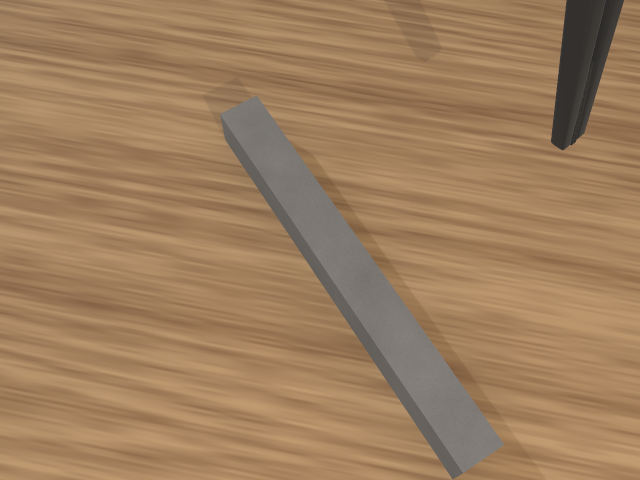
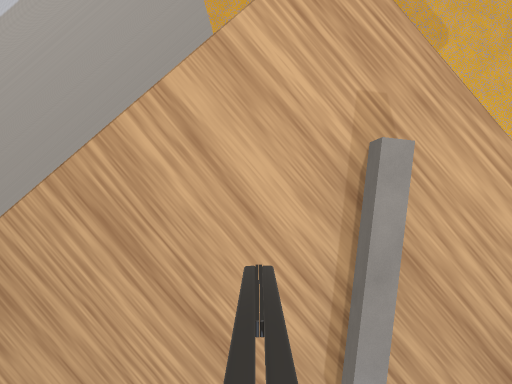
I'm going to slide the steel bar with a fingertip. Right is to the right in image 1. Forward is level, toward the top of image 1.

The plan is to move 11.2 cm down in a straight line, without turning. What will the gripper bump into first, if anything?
The table
